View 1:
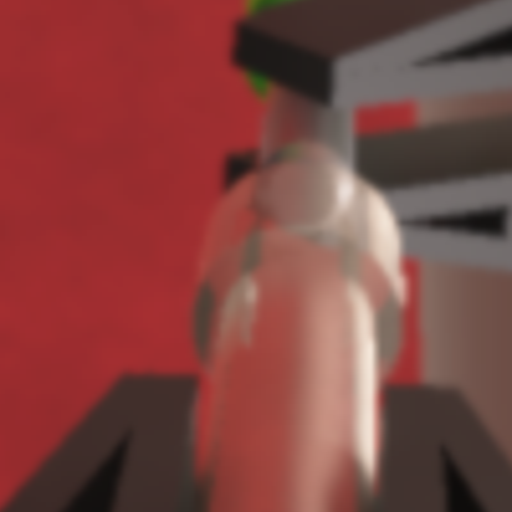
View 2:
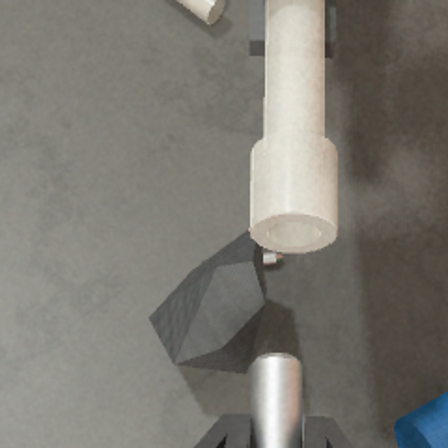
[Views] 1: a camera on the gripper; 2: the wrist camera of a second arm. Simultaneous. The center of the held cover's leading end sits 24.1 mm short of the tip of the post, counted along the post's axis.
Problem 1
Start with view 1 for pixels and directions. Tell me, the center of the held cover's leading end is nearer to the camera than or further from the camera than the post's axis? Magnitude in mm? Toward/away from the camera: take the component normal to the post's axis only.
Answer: Nearer, 2.9 mm
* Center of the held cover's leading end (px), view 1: (301, 253)
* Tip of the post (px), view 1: (303, 192)
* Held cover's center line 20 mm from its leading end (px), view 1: (295, 345)
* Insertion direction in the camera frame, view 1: [0.04, -0.44, 0.90]
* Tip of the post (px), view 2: (276, 358)
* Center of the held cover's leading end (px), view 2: (293, 234)
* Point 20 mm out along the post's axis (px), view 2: (278, 255)
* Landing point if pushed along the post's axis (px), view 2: (292, 358)
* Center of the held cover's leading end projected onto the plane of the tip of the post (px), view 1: (307, 164)
